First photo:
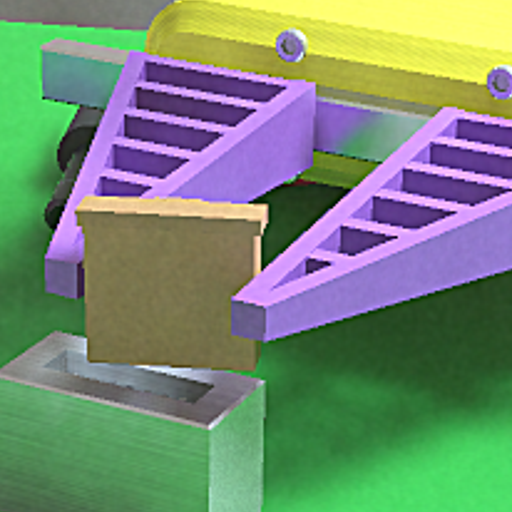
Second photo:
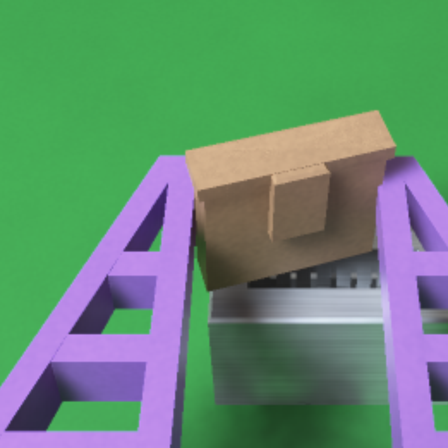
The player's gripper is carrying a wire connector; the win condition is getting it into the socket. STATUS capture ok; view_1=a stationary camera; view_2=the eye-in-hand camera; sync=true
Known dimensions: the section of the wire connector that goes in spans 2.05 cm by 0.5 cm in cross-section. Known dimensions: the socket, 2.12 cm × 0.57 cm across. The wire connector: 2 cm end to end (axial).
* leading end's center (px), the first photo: (174, 360)
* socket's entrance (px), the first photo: (128, 376)
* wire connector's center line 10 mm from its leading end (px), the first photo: (173, 283)
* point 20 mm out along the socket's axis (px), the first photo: (127, 225)
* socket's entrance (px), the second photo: (334, 268)
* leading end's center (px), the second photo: (284, 255)
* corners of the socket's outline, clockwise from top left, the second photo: (248, 249), (418, 249), (423, 288), (247, 288)
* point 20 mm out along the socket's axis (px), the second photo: (340, 159)
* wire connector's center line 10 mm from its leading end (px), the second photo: (287, 204)
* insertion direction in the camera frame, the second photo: [0.00, 0.74, 0.67]
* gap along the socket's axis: 3 mm
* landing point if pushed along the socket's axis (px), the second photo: (284, 272)
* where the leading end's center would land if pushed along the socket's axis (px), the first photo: (174, 384)
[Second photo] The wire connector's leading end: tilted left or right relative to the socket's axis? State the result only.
left
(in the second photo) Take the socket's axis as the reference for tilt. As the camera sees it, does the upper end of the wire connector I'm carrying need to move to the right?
No
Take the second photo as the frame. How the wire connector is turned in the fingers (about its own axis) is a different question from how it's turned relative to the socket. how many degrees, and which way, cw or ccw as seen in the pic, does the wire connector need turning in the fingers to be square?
18° cw
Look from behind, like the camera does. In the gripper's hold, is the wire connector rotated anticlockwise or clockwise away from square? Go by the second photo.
It's rotated anticlockwise by 18 degrees.
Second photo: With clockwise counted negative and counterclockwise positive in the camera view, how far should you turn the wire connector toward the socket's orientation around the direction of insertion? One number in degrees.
-18°
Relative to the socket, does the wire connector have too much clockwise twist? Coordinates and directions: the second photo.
No.
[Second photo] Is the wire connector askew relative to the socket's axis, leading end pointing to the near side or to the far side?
far side
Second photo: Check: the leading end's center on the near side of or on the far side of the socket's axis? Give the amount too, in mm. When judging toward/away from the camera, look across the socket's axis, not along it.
near side, 1 mm
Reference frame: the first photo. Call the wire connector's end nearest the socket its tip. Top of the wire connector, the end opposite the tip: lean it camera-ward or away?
Camera-ward
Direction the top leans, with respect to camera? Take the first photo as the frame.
Away from the camera.
